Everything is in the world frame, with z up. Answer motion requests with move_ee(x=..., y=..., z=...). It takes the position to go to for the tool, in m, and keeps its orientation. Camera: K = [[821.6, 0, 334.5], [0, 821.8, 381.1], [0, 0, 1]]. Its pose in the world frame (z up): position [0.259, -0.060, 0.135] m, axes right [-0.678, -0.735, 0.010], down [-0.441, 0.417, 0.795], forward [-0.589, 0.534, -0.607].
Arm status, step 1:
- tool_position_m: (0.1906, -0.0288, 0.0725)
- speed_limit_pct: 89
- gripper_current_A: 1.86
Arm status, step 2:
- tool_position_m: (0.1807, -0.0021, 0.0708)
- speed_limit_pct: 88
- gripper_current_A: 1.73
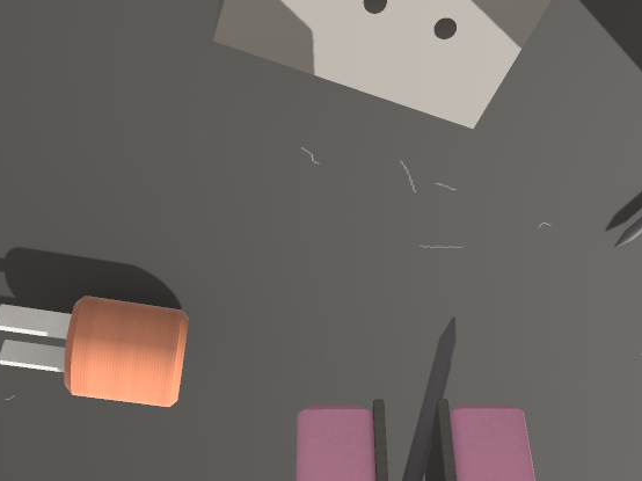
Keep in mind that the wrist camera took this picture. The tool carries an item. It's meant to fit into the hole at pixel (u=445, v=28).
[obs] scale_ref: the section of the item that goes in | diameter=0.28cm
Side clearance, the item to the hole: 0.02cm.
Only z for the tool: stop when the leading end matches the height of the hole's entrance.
move_ee(x=0.1807, y=-0.0021, z=0.0494)
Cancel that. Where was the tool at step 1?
(0.1906, -0.0288, 0.0725)
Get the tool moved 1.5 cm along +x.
move_ee(x=0.1957, y=-0.0021, z=0.0708)
